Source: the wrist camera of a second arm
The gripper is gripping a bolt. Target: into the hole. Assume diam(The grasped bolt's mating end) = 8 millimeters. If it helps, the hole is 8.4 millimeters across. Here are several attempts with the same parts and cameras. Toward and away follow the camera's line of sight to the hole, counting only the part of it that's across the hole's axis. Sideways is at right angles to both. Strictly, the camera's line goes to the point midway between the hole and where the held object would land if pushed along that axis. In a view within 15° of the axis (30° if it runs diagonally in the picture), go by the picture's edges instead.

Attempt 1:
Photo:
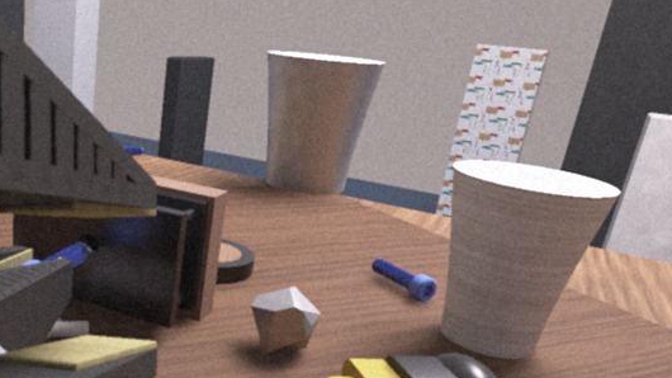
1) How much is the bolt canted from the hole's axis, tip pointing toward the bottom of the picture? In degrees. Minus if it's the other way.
-3
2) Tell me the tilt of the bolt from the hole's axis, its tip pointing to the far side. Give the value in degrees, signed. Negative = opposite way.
0
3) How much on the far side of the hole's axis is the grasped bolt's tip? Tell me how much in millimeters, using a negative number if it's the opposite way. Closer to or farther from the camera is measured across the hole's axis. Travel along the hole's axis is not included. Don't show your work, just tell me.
-1.4
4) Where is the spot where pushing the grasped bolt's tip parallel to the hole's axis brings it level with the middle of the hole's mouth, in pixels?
[92, 246]

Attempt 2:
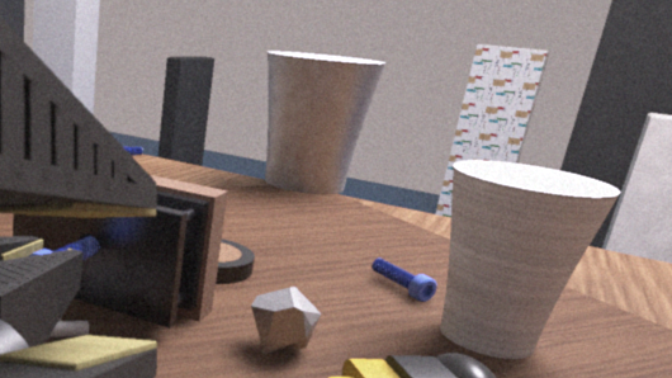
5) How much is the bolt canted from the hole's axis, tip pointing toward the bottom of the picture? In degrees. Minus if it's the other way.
0
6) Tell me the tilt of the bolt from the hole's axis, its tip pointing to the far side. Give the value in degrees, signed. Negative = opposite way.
0
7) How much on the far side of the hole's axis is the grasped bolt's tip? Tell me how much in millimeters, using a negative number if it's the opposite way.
-1.3
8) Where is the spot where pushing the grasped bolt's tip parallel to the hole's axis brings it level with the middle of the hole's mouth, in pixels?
[91, 245]

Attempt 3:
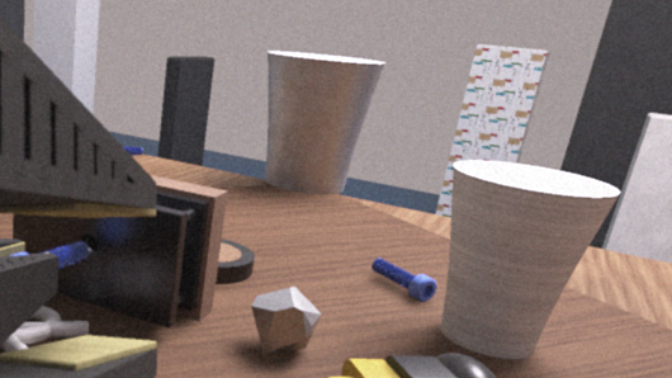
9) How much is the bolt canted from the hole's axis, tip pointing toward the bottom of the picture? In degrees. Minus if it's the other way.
5
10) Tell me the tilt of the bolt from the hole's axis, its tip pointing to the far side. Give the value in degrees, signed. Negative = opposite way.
-9
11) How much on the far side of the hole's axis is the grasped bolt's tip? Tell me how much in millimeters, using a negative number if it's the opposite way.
0.9
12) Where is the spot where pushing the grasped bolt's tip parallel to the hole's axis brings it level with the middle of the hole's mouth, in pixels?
[88, 248]

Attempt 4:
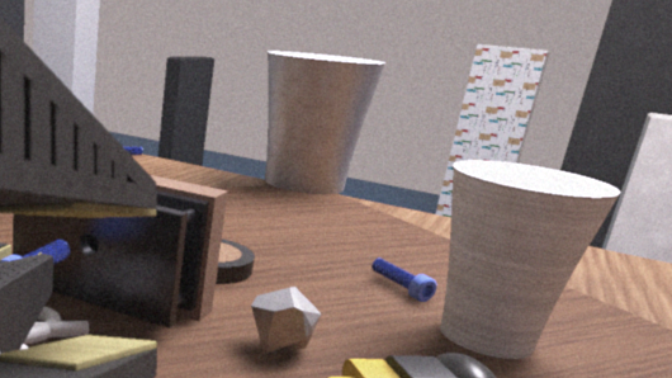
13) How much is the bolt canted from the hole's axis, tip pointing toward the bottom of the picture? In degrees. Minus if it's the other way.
-2
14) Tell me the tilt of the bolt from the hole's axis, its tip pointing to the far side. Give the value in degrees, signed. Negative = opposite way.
3
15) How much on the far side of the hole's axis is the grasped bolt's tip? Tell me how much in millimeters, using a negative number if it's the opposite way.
4.0
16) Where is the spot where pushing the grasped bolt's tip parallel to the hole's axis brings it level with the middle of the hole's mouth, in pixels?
[78, 241]

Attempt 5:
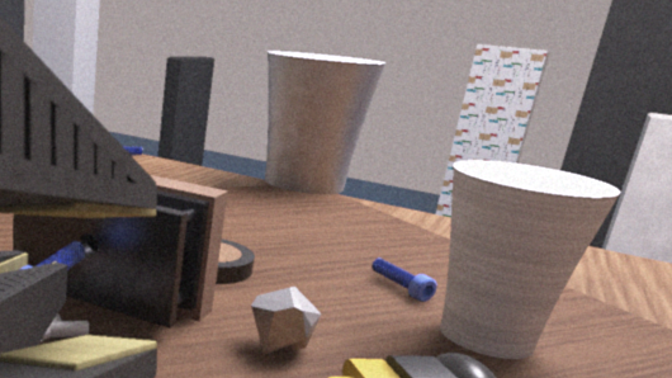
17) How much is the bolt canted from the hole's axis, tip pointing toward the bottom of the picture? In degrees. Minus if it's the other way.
-6
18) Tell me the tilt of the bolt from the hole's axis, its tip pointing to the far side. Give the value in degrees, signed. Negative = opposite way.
-5
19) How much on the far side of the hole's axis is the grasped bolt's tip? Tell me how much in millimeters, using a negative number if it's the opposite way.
1.5
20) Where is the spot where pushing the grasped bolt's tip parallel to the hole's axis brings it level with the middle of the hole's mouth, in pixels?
[86, 246]

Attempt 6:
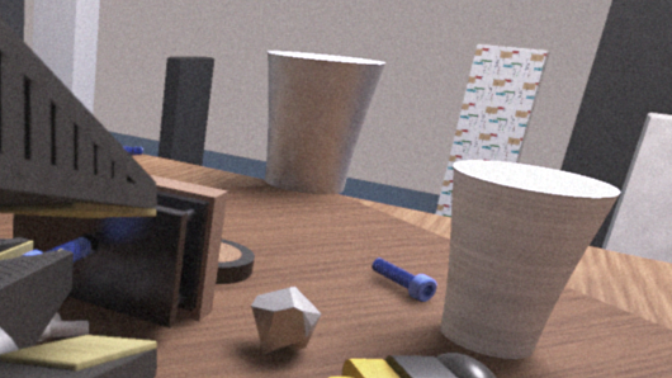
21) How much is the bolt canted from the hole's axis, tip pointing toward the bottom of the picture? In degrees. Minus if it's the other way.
0
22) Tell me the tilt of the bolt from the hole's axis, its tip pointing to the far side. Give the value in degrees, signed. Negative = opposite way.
0
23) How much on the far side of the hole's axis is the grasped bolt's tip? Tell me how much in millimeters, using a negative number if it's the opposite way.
-0.1
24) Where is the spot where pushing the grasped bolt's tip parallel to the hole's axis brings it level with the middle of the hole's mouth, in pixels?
[88, 244]

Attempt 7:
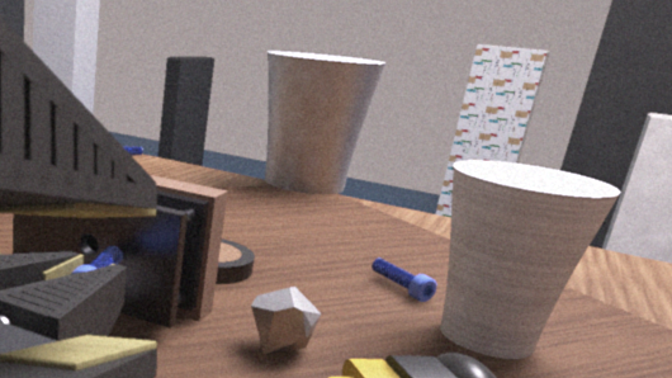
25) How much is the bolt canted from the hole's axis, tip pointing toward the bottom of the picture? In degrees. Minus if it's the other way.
-8
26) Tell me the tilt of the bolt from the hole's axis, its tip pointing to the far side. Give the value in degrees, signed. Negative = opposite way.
11
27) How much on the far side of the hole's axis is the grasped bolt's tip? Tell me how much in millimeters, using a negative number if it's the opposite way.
-11.0
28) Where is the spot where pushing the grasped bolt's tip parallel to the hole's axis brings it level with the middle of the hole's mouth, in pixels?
[117, 253]

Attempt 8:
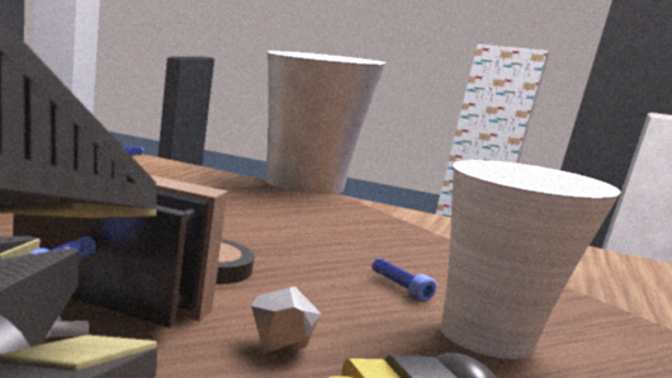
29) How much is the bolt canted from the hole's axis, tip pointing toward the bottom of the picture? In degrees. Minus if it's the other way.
0
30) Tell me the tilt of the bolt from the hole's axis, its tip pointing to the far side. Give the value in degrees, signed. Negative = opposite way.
0
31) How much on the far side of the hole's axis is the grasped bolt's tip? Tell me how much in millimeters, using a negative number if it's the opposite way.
0.0
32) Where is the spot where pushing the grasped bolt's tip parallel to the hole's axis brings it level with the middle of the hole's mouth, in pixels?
[88, 244]
